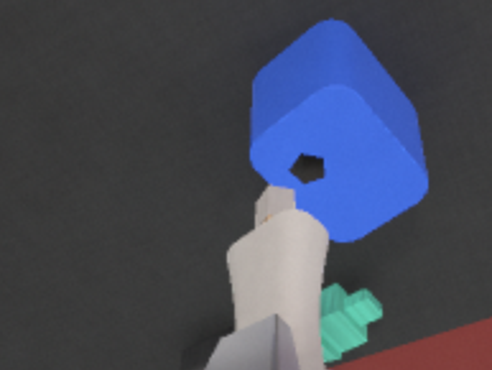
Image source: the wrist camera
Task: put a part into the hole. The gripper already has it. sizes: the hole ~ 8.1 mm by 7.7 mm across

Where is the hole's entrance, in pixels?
(308, 168)
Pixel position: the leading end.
(277, 200)
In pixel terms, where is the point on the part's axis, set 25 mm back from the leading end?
(277, 296)
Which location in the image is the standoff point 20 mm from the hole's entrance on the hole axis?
(310, 231)
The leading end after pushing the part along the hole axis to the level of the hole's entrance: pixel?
(278, 132)
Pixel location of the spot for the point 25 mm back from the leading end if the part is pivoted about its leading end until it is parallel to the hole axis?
(276, 296)
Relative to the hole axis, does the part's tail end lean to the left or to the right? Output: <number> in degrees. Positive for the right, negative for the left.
0.3
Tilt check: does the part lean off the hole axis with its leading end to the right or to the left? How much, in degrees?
Left, 0.3 degrees
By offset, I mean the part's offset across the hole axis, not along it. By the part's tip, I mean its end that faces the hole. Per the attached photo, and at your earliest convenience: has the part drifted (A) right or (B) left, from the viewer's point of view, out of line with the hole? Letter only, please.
B
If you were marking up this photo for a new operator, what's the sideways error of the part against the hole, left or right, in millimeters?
Left, 6.3 mm
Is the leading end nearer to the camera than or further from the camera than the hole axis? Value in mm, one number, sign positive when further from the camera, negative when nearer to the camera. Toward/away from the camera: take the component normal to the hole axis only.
-8.9
